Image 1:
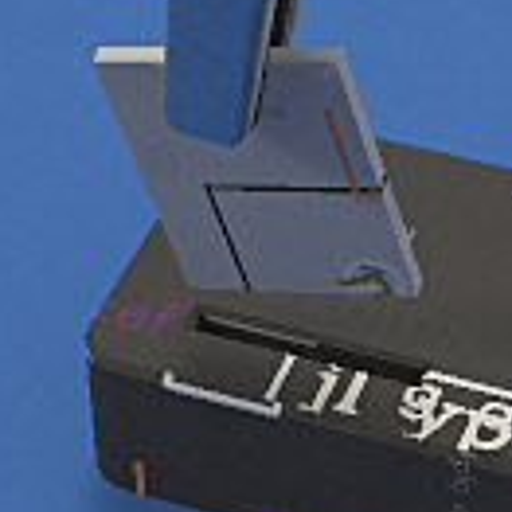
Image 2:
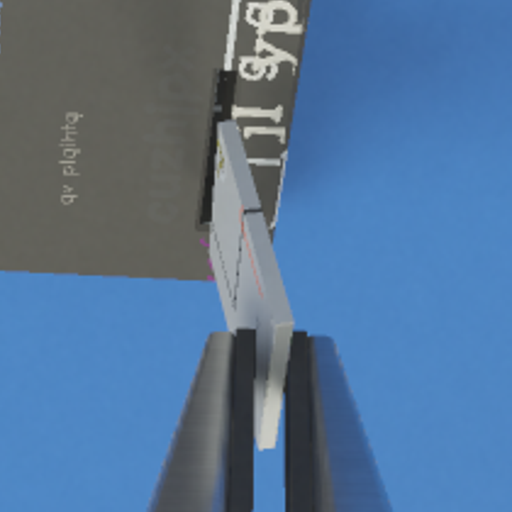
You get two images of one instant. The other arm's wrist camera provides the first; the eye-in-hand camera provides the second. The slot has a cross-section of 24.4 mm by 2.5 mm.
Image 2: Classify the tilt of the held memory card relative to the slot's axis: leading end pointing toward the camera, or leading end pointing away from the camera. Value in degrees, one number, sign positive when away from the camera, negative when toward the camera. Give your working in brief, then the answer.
If it were straight, the held memory card would be seen about 35° from end-on
It's seen about 48° from end-on
Its back end leans 48 - 35 = 13° away from the camera, so its leading end points toward the camera
Answer: -13
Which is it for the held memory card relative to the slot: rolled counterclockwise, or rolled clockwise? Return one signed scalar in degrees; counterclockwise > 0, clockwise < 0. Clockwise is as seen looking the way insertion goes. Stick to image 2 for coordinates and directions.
4
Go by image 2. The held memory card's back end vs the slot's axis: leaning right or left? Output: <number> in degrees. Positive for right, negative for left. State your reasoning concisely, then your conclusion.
Leading end at [221, 188]
30 mm back along its center line: [271, 376]
If it were straight, that would be at [236, 341]
The difference has a component of 32.1 px right
At about 8.88 px/mm, that's 32.1 / 8.88 = 3.6 mm
Its back end leans asin(3.6 / 30) = 7° that way, so its leading end points left
Answer: 7
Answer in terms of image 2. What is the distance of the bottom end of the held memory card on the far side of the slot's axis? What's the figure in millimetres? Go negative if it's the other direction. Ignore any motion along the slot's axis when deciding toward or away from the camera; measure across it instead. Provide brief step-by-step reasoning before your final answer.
Image 2: leading end at [221, 188], slot at [218, 153]
Image 1: leading end at [305, 285], slot at [307, 344]
Let g be the gap along the axis, d the offset away from image 2's camera, and s the offset to the right in image 2
s ≈ 0.0 mm
In image 2 it looks 4.5 mm out along the axis: 0.55 g + 0.84 d = 4.5
In image 1 it looks -0.1 mm across the axis (right is positive): -0.98 d - 0.19 s = -0.1
Solving: g = 8.0 mm, d = 0.1 mm
Answer: 0.1
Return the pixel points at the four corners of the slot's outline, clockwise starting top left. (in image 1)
[199, 308], [426, 365], [418, 382], [190, 324]
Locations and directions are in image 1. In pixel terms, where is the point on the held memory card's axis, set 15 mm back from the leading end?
[264, 181]
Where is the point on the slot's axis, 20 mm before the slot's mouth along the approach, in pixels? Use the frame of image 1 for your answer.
[303, 193]
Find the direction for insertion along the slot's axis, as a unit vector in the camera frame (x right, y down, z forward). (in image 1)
[0.01, 0.79, 0.62]
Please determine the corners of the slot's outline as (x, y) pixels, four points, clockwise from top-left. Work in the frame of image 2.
[218, 72], [238, 73], [217, 228], [199, 227]
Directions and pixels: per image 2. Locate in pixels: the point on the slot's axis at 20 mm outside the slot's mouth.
[227, 243]
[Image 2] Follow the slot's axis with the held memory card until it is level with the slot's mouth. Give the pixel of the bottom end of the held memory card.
[218, 153]
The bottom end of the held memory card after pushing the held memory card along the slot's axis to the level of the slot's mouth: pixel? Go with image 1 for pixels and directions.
[306, 344]
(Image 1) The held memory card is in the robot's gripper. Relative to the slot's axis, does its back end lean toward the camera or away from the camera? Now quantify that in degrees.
5° toward
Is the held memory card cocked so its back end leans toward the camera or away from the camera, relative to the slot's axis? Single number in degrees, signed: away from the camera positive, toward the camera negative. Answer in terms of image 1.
-5
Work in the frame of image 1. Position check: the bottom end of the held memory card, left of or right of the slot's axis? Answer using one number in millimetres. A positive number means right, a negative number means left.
-0.1
